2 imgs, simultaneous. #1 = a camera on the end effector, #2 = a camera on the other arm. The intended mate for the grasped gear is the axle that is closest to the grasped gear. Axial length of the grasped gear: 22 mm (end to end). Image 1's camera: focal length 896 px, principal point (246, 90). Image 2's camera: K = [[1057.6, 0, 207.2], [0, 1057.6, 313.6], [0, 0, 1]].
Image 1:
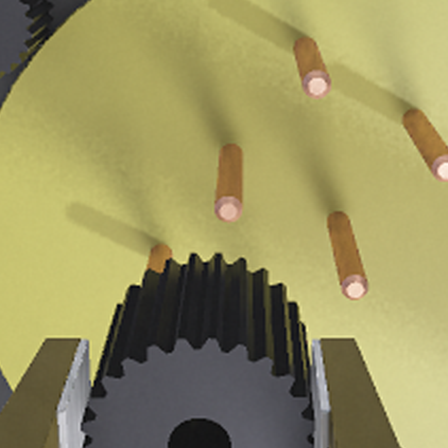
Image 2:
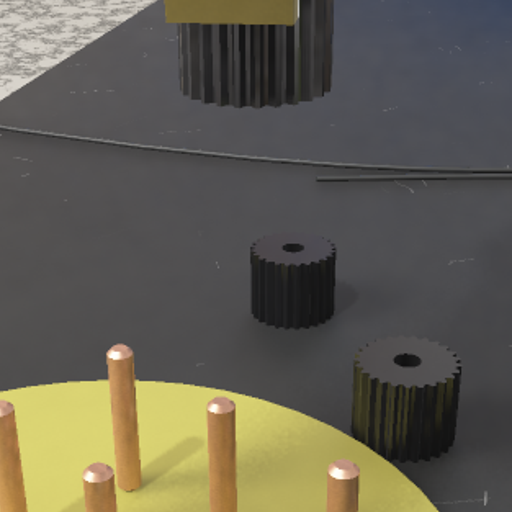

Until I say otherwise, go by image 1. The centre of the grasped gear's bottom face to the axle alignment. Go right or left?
right
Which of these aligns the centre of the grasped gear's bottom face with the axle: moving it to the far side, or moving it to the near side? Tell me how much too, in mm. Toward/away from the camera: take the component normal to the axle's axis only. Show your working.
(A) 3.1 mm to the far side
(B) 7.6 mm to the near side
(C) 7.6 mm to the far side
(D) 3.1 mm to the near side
Image 1: leading end at (207, 342), axle at (228, 211)
Image 2: leading end at (255, 86), axle at (220, 400)
Let g be the gap along the axis, d the offset away from image 1's camera, and s the offset to the right in image 1
s ≈ -2.0 mm
In image 1 it looks 18.1 mm out along the axis: 0.38 g + 0.93 d + 0.01 s = 18.1
In image 2 it looks 56.2 mm out along the axis: 0.85 g + 0.15 d - 0.51 s = 56.2
Solving: g = 66.3 mm, d = -7.6 mm
Answer: C
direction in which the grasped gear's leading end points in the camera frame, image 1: [0.00, -0.25, 0.97]
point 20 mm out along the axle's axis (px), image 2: (218, 315)
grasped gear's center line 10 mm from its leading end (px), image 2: (255, 30)
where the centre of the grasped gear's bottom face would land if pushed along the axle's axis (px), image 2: (257, 400)
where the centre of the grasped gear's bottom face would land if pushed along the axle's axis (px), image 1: (221, 178)
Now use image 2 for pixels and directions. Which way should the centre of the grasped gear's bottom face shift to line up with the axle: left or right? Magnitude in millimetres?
7.7 mm left
